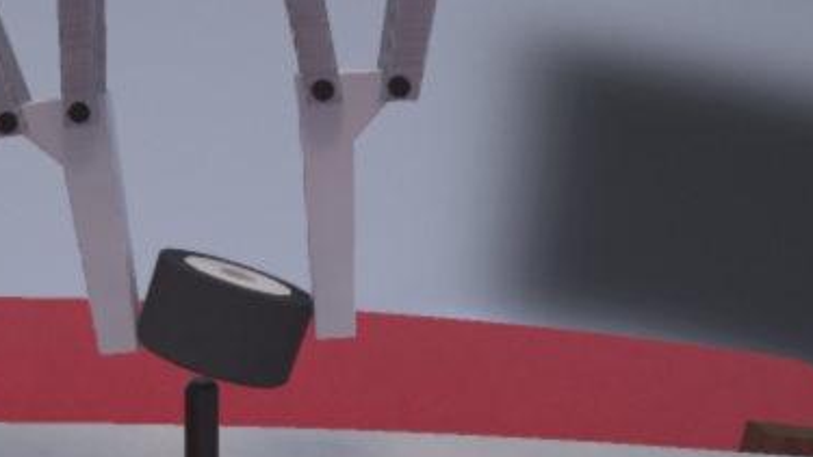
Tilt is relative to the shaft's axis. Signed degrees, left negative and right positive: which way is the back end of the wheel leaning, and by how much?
+18°

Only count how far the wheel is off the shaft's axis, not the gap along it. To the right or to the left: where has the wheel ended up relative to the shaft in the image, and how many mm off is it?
To the right, 2.1 mm

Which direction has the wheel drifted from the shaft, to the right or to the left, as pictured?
It has drifted to the right.
